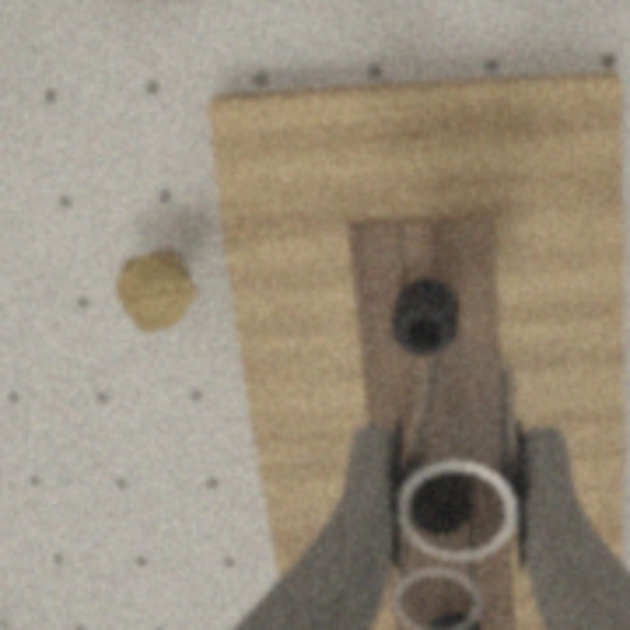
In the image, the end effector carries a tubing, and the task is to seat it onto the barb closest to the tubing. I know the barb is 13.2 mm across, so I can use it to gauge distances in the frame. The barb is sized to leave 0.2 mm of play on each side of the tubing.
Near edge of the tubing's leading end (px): [471, 339]
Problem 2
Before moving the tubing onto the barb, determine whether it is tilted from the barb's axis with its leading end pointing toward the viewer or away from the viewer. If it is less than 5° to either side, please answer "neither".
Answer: neither
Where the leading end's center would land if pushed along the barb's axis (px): [468, 336]
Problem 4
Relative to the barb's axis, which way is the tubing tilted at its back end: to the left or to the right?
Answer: Left
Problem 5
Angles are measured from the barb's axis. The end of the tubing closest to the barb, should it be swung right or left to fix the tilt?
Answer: It should be swung left.
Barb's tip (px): [424, 333]
